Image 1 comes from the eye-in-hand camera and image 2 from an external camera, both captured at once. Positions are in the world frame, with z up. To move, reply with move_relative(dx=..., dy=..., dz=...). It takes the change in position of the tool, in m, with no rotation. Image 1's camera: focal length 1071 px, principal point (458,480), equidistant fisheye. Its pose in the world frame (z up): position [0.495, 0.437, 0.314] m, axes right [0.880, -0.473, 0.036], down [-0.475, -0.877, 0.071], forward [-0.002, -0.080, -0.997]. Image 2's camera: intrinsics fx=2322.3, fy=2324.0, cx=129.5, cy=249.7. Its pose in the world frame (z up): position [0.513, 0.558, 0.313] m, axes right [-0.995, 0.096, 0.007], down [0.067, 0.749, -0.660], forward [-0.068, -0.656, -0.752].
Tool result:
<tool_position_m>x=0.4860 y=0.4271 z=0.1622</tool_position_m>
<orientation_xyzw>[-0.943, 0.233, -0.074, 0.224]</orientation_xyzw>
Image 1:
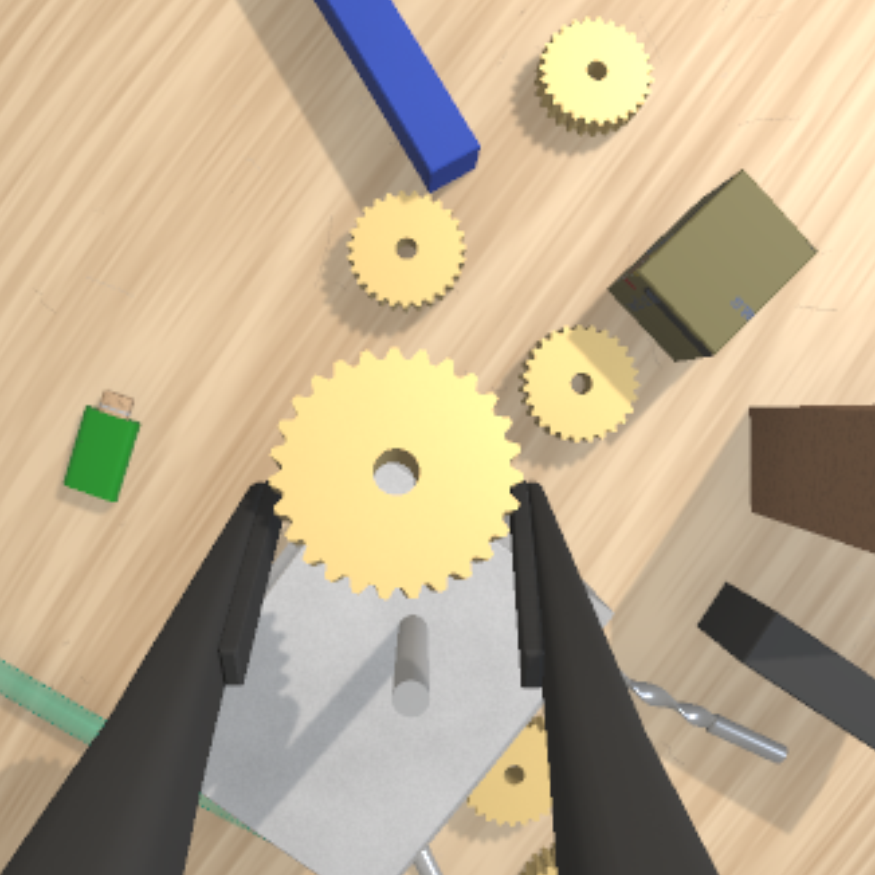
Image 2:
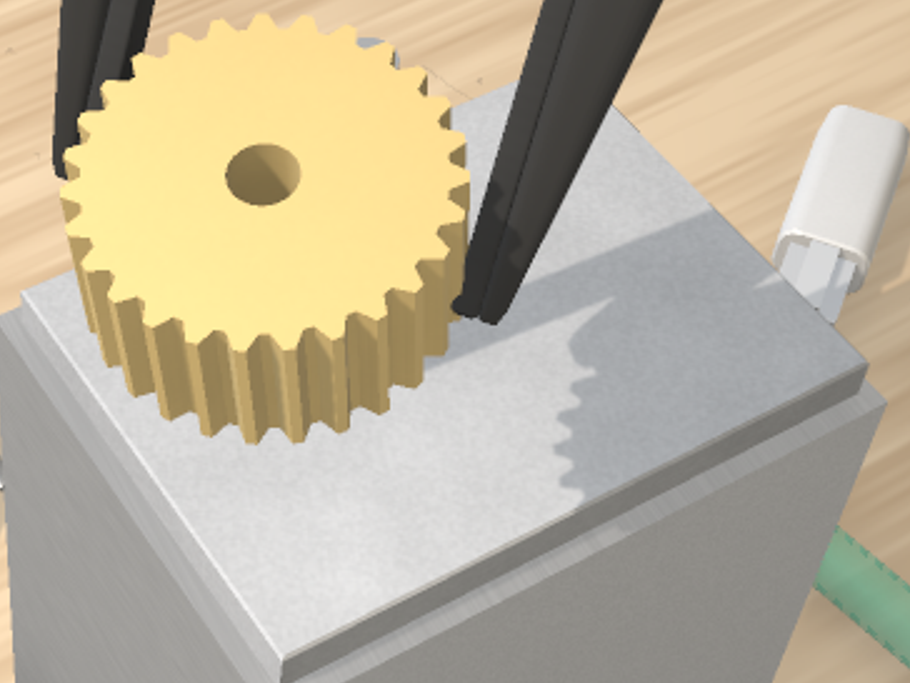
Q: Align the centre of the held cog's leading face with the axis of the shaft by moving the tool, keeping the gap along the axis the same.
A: move_relative(dx=-0.0139, dy=-0.0306, dz=0.0000)
